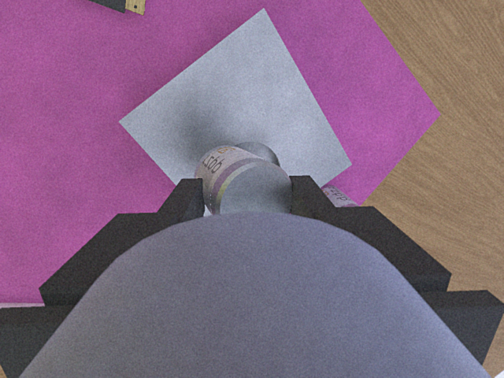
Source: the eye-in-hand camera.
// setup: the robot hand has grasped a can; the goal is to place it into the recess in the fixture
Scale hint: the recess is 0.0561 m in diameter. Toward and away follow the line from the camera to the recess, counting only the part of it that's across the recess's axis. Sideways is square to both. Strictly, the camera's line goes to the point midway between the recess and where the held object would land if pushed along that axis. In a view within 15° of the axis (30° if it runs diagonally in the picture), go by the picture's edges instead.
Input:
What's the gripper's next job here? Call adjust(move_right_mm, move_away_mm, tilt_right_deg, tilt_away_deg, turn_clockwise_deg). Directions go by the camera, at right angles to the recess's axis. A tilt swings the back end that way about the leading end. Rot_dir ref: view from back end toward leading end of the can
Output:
adjust(18.6, 15.3, -12, -6, 0)
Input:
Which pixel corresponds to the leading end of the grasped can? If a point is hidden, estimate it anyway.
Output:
x=225, y=176
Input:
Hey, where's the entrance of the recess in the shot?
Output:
x=249, y=173
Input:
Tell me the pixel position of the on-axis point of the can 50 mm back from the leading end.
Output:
x=252, y=199
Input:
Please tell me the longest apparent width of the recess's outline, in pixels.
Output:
64 px
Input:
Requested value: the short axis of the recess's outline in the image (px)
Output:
61 px
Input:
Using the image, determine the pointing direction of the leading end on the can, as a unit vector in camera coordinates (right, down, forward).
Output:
[-0.39, -0.30, 0.87]
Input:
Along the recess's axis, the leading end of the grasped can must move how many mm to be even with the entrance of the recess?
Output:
Unclear from this far: about 21 to 45 mm. A closer look would settle it.
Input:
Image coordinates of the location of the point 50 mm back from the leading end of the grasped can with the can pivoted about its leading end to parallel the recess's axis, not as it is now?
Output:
x=231, y=200
